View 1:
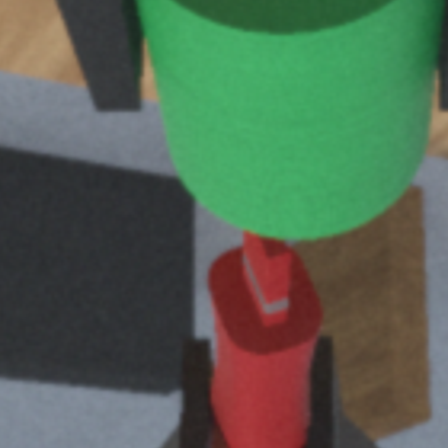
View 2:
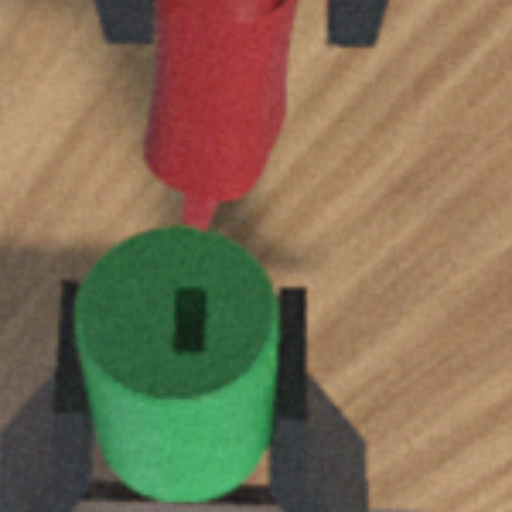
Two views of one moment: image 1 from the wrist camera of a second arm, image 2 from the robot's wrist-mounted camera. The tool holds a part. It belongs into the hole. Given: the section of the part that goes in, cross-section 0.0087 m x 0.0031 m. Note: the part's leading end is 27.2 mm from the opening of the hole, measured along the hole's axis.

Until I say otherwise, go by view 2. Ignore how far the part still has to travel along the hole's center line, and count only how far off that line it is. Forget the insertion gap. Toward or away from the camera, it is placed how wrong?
Too far away from the camera

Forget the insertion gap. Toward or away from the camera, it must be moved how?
Toward the camera

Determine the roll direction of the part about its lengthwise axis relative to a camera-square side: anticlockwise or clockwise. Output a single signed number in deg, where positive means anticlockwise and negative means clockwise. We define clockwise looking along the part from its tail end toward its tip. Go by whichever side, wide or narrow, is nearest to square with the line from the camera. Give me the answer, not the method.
-16

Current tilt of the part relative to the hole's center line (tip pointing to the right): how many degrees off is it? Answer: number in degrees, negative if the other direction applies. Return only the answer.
-3

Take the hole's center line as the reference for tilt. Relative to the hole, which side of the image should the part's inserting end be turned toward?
Right

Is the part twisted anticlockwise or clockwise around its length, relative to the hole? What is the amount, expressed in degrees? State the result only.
21° clockwise

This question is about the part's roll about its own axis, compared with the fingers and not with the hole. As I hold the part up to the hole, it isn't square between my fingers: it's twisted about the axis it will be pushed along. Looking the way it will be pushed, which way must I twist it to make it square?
Counterclockwise

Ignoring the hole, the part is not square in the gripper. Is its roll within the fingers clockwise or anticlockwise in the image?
Clockwise

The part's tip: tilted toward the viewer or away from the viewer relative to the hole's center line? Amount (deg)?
5° away

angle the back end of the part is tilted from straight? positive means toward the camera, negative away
+5°
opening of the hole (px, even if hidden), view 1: [280, 132]
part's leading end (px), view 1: [267, 228]
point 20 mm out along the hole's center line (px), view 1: [287, 219]
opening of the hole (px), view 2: [189, 318]
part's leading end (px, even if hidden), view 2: [207, 197]
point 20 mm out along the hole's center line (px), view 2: [185, 245]
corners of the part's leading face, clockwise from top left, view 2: [208, 164], [231, 173], [205, 230], [182, 221]
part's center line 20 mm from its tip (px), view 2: [216, 115]
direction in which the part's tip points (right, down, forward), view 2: [-0.05, 0.34, 0.94]
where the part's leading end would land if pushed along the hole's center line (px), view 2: [210, 302]
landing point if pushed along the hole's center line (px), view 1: [255, 111]

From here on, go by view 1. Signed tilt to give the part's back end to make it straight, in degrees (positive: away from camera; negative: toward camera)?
+5°

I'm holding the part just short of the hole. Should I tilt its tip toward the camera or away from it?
Toward the camera.
